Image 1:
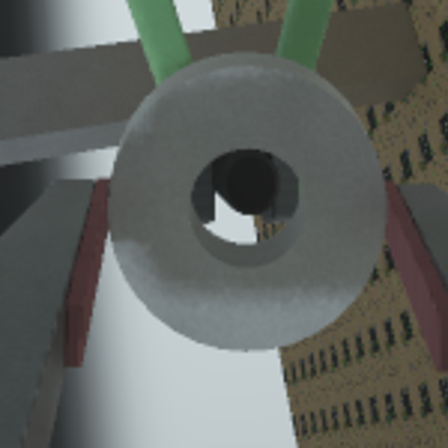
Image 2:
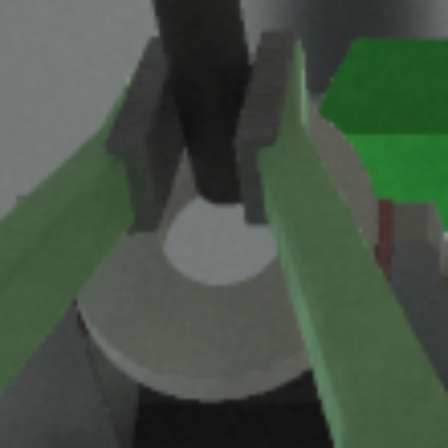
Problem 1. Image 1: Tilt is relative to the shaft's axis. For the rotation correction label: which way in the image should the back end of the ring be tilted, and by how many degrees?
Right, 7°
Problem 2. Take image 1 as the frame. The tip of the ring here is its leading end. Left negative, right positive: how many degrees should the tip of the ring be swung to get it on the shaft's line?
-7°
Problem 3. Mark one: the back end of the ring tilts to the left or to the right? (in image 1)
left
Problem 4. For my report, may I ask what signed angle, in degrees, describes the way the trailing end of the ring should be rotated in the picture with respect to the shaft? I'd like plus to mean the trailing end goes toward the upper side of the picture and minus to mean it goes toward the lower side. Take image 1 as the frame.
+15°
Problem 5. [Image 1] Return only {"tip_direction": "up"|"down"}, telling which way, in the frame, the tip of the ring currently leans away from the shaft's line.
{"tip_direction": "up"}
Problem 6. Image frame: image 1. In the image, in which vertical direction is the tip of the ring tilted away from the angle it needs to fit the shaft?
Up
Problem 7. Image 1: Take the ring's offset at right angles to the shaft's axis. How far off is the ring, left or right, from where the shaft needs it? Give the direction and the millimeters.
2.4 mm left
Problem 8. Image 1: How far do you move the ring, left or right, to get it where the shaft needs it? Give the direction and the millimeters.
2.4 mm right
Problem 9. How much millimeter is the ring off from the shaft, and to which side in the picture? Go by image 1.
2.4 mm to the left
